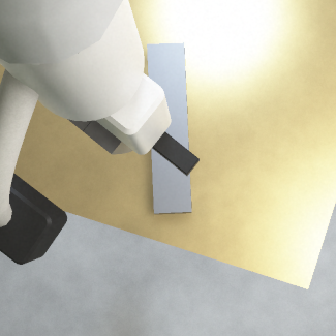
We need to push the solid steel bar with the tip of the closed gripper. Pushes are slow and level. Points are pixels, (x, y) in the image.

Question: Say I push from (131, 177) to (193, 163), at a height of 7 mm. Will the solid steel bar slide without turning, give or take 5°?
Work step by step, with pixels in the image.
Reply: In the image, it goes mostly right.
The center of mass is at (169, 129).
The push's line passes below the center of mass.
Pushing right, below the center of mass, turns it counterclockwise.
Answer: No.
